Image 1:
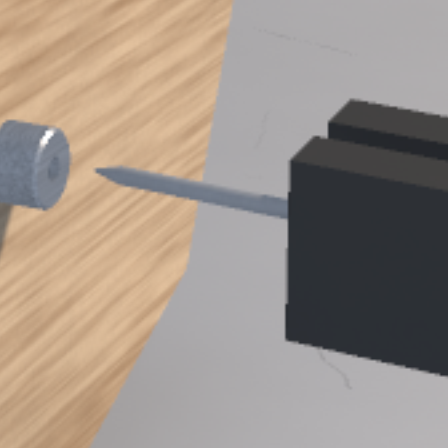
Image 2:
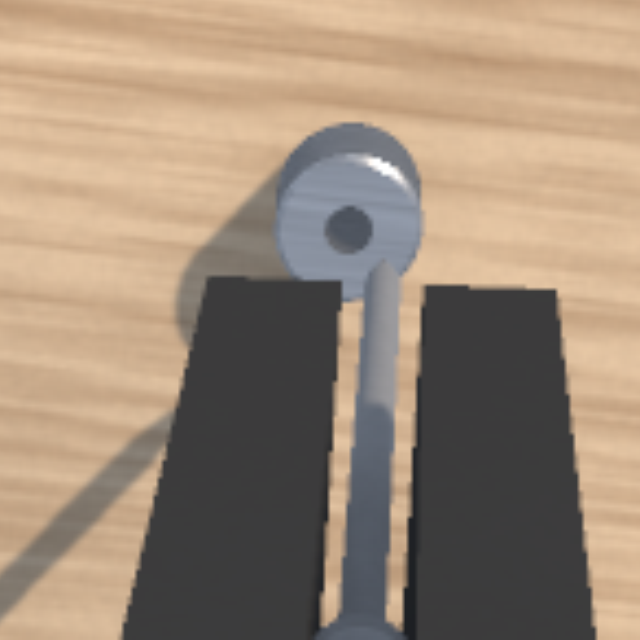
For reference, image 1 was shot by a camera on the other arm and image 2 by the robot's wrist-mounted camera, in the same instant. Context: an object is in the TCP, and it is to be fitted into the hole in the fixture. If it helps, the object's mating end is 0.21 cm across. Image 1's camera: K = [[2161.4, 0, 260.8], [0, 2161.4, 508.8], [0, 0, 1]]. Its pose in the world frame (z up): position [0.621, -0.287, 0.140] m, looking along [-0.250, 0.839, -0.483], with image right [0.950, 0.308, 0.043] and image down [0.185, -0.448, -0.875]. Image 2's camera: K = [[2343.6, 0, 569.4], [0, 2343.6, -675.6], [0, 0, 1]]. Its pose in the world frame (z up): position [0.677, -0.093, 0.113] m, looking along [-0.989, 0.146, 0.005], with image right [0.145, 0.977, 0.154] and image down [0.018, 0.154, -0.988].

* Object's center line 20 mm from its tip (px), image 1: (260, 203)
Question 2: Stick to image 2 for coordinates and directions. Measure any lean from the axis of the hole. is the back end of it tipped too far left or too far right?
left
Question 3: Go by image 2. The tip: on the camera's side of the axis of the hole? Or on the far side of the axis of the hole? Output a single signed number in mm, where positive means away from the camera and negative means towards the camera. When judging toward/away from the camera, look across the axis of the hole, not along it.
0.4
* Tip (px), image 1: (94, 170)
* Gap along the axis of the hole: 3.9 mm
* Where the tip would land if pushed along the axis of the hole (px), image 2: (383, 235)
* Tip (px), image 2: (384, 261)
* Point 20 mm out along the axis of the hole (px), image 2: (348, 378)
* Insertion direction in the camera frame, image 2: [-0.09, -0.01, 1.00]
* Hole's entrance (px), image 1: (53, 169)
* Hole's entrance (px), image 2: (348, 230)
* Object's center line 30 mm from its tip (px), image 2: (368, 521)
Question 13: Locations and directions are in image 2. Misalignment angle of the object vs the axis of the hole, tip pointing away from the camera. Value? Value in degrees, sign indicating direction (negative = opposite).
0
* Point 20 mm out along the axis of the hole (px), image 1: (221, 199)
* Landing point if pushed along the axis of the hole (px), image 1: (62, 164)
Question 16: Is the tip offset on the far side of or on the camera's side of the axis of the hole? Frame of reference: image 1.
Far side
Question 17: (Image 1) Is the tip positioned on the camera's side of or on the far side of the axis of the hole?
Far side
